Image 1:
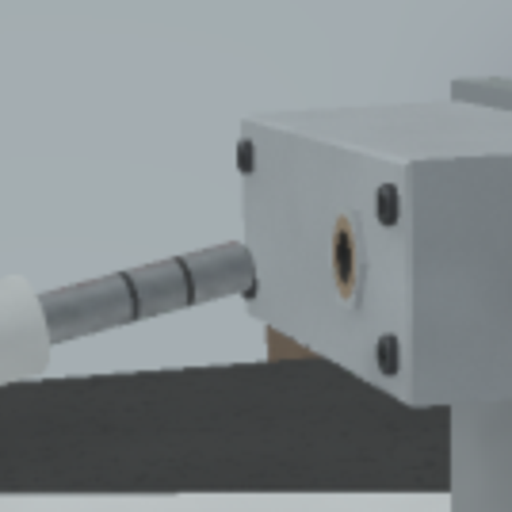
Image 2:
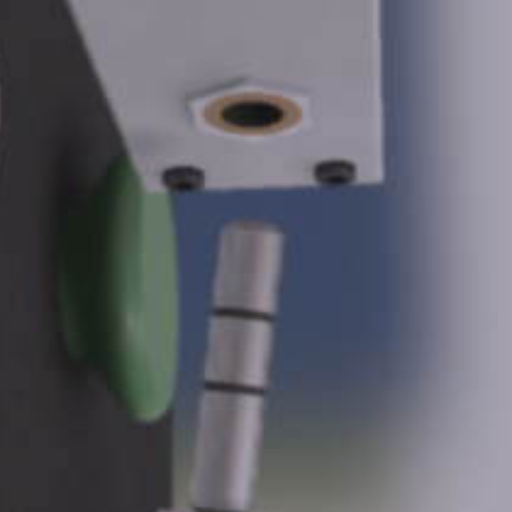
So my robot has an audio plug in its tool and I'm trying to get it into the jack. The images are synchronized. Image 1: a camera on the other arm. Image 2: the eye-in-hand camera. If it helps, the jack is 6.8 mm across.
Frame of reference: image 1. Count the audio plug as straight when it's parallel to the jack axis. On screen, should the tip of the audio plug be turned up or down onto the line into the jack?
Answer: down

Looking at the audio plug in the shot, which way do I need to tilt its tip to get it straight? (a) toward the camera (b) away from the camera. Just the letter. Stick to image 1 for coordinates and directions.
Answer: a

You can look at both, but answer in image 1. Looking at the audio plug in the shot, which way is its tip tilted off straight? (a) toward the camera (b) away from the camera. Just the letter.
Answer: b
